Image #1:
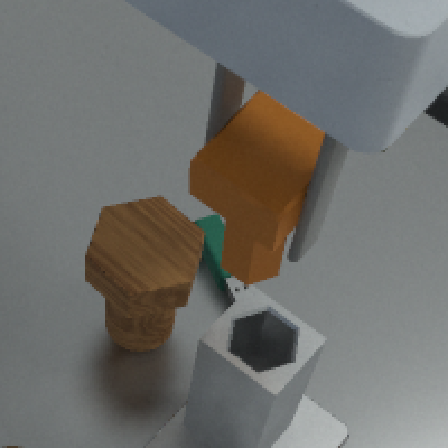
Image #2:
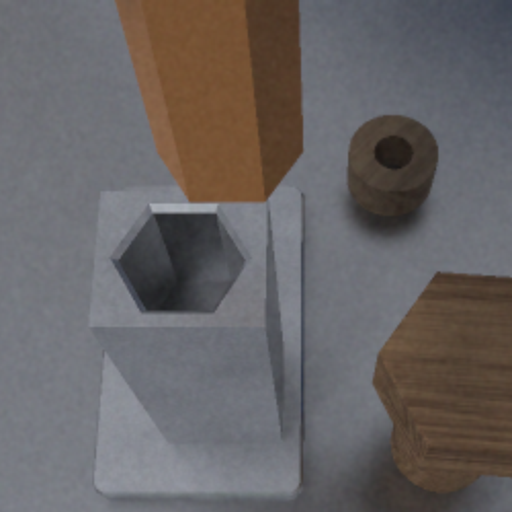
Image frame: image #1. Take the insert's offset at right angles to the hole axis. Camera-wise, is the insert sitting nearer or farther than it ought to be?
farther
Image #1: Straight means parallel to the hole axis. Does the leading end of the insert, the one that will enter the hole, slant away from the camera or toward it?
away
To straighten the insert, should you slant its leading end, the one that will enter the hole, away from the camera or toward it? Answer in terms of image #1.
toward
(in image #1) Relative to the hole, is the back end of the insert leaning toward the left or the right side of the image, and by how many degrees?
Toward the left side, 2 degrees
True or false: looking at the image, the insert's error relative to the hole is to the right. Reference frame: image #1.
False
